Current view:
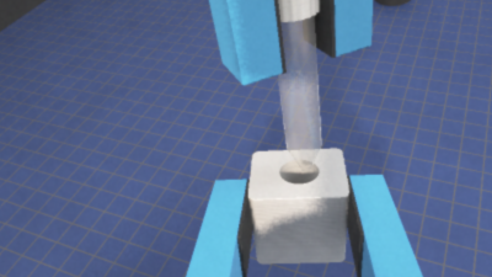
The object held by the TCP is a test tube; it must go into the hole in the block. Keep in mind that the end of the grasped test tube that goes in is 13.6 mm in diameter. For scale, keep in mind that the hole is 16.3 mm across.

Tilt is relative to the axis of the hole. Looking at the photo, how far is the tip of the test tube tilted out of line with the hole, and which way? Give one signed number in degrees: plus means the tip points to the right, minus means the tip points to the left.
3°

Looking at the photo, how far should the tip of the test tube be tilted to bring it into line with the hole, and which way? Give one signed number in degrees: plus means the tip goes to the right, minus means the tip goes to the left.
-3°

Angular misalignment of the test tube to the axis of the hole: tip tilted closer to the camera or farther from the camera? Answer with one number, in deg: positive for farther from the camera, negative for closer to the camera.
1

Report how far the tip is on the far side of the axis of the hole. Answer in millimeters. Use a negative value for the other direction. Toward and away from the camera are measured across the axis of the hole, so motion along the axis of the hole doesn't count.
-0.7
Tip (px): [306, 169]
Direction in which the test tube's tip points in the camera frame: [0.13, 0.76, 0.63]
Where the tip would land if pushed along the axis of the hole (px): [306, 172]
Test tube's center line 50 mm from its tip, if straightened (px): [304, 49]
